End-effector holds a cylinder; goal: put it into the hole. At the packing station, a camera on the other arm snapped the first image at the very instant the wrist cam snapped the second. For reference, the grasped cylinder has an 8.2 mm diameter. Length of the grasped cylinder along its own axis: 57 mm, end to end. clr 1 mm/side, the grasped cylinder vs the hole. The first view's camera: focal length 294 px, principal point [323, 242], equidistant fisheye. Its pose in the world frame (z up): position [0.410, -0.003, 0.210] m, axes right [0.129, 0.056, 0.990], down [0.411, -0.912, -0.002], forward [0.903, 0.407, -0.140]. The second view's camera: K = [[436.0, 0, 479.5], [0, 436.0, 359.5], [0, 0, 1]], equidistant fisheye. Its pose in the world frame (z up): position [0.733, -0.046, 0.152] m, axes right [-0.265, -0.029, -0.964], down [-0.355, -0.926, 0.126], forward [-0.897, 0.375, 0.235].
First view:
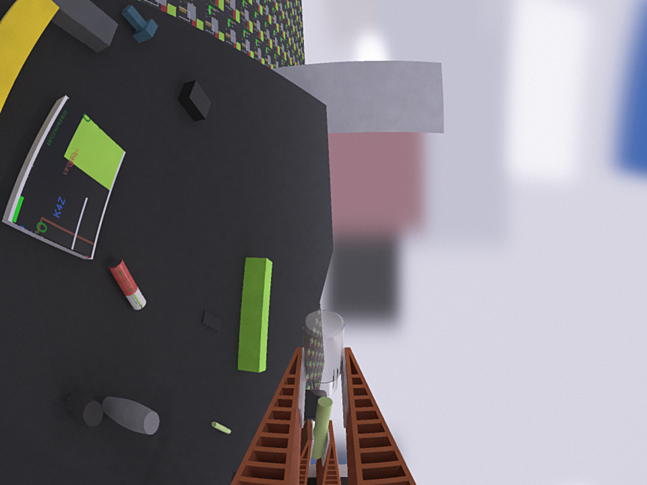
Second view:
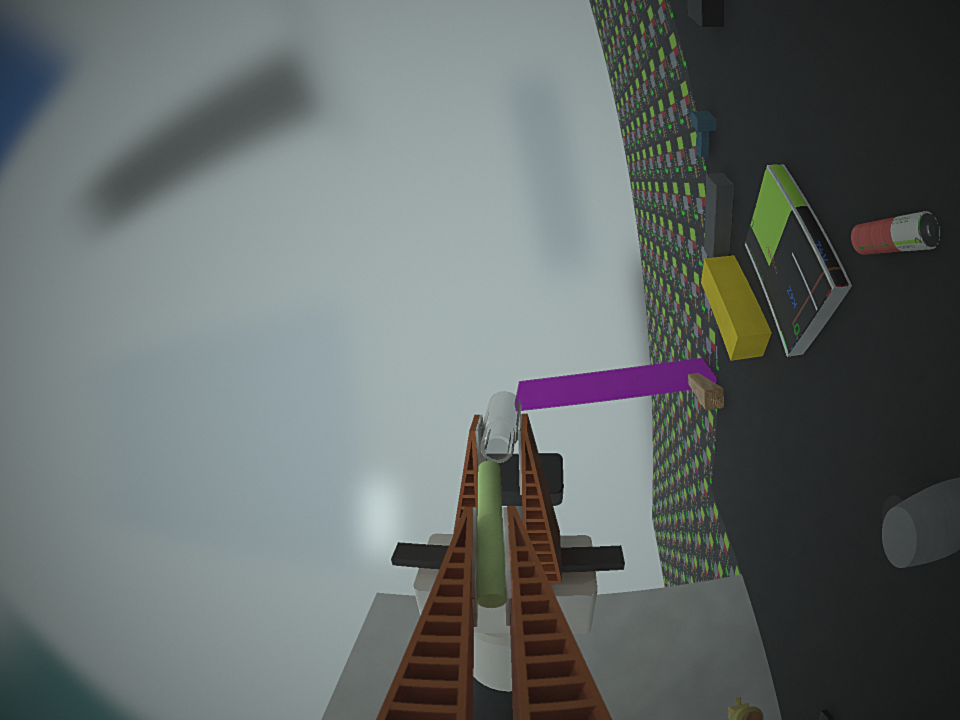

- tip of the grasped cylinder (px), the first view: [325, 401]
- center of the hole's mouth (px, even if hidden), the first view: [323, 385]
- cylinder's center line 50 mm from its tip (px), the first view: [316, 449]
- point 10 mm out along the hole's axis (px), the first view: [323, 396]
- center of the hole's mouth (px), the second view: [497, 449]
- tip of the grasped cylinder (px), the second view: [489, 468]
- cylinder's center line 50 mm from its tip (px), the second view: [491, 581]
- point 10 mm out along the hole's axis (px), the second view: [494, 461]
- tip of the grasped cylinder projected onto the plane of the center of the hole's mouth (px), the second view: [494, 444]
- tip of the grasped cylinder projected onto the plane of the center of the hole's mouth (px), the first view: [325, 382]

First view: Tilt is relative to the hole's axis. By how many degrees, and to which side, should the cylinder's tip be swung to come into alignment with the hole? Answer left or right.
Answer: 6 degrees, left

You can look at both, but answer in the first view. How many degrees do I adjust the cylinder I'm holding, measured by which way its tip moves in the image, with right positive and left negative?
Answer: -6°

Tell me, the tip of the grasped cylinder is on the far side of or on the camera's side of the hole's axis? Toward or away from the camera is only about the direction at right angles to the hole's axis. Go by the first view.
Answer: far side

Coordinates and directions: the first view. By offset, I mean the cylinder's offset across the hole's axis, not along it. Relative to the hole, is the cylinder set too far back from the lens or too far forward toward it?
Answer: Too far back from the lens, 2 mm.

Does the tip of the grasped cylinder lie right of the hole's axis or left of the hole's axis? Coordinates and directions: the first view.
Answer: right

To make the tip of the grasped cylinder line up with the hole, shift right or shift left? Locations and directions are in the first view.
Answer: left

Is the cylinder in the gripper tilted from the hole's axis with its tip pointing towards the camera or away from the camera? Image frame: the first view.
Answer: away

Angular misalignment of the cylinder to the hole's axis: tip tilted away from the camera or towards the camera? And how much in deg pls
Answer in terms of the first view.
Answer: away, 10 degrees
